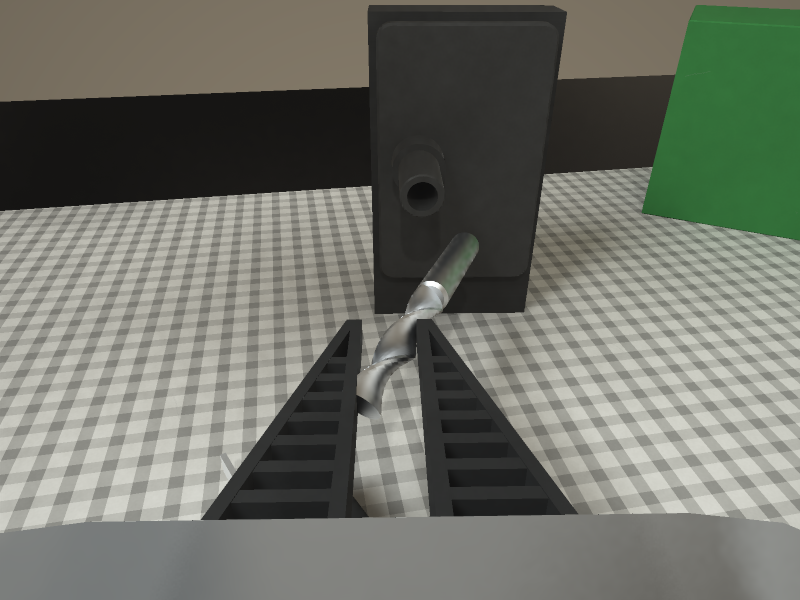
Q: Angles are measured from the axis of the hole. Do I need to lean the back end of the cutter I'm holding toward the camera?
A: No.

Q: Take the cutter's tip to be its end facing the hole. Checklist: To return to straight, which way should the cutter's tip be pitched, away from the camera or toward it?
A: The tip should be pitched 10° toward the camera.

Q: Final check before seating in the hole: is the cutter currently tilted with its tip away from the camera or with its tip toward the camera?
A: It is tilted with its tip 10° away from the camera.

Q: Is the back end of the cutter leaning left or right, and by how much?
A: Left, 19°

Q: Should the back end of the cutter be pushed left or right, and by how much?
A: Right, 19°

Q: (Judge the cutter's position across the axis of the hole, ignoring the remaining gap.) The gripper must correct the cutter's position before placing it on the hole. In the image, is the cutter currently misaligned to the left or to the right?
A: To the right

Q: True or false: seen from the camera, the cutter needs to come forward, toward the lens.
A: True

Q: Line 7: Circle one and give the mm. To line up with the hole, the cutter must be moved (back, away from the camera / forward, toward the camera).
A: Forward, toward the camera, 17 mm

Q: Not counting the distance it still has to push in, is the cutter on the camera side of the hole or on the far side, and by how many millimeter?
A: On the far side, 17 mm.
